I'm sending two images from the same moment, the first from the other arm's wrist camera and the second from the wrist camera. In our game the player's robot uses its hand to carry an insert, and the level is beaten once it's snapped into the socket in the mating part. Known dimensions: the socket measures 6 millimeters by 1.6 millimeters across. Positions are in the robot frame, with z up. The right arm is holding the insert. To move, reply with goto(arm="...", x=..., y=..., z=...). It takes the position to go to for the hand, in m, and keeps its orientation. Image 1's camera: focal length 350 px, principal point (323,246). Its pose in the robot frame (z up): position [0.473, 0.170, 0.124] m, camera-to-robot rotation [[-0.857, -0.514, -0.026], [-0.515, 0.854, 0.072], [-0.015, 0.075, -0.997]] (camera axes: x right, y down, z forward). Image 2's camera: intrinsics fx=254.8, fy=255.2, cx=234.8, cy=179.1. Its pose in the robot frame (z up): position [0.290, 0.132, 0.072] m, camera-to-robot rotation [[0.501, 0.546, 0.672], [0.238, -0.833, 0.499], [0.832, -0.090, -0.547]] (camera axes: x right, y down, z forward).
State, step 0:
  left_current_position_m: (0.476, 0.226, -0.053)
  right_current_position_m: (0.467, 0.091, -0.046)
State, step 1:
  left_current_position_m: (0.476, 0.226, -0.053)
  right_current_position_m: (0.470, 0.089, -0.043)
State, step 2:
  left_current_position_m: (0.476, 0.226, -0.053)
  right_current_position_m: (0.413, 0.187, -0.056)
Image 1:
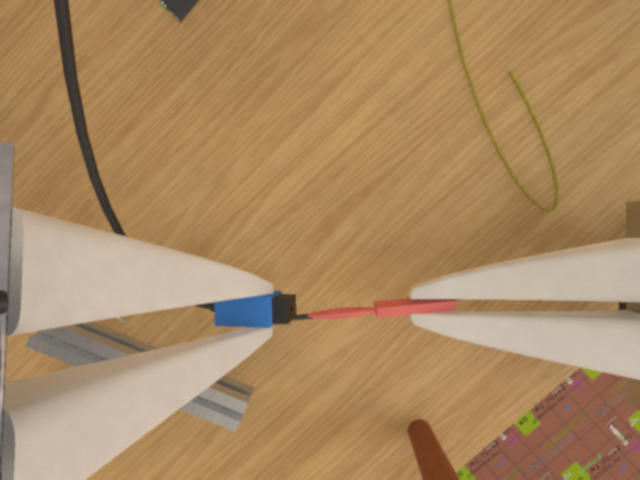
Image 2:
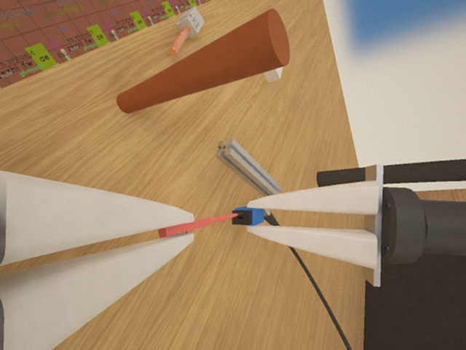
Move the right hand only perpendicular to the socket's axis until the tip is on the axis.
goto(arm="right", x=0.415, y=0.183, z=-0.058)
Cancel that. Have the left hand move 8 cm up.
goto(arm="left", x=0.476, y=0.226, z=0.027)
